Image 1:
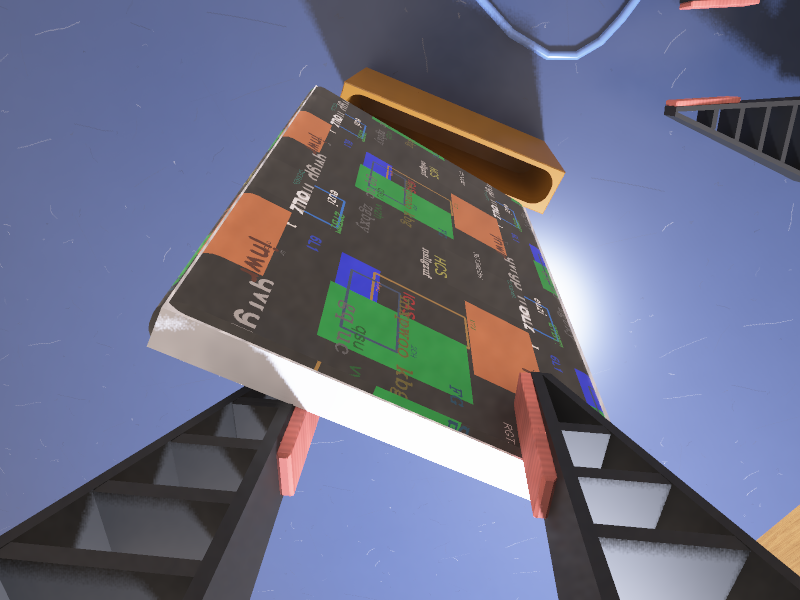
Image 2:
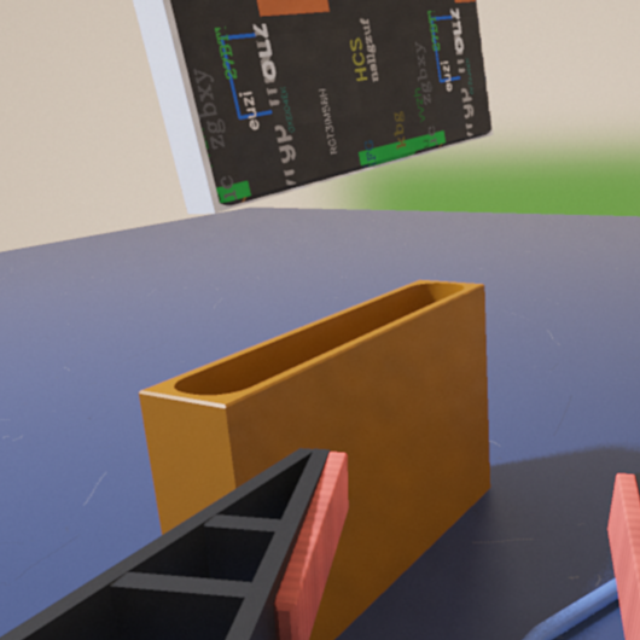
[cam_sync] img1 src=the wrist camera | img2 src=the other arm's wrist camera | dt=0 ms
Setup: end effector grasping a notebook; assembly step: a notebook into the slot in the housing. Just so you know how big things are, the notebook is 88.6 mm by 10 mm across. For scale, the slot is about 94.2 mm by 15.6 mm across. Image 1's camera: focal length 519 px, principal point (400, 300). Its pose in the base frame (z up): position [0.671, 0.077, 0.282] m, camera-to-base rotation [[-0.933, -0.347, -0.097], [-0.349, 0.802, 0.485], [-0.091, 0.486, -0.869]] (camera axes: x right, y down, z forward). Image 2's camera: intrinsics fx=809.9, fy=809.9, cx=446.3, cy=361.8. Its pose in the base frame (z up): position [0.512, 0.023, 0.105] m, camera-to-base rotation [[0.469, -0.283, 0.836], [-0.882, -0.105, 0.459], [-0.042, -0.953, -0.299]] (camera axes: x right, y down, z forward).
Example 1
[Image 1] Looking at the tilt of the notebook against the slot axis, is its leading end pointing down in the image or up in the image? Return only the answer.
up
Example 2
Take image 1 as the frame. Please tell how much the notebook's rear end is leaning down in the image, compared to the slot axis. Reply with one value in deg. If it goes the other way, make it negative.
6
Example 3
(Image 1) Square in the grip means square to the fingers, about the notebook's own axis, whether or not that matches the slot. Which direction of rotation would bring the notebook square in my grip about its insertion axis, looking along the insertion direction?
Counterclockwise
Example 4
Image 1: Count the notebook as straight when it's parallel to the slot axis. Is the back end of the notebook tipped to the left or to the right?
right
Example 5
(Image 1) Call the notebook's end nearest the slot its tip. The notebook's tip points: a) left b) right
a
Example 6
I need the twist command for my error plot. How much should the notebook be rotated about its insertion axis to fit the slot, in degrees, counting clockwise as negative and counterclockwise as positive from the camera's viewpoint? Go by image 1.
10°
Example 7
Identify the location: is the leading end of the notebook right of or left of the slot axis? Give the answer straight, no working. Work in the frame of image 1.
left
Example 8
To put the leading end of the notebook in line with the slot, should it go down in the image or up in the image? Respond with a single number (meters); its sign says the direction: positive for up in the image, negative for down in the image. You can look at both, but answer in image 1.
-0.0047
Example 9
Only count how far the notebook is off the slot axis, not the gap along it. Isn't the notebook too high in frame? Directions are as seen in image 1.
Yes
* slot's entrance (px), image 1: (448, 150)
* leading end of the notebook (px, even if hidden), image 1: (420, 158)
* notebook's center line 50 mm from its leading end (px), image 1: (420, 220)
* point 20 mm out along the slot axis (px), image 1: (447, 163)
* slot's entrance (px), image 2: (347, 326)
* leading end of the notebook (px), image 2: (367, 167)
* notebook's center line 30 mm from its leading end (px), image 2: (341, 19)
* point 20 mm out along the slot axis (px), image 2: (339, 235)
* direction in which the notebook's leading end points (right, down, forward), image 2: [0.15, 0.93, 0.34]
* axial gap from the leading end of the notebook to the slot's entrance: 0.0332 m
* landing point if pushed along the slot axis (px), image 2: (377, 315)
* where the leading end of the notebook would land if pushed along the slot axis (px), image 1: (424, 139)
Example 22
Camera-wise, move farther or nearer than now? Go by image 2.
Nearer
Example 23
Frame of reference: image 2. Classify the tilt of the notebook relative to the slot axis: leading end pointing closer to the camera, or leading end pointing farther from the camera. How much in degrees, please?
farther, 2°
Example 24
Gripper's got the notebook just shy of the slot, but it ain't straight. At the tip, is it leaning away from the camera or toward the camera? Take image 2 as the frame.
Away
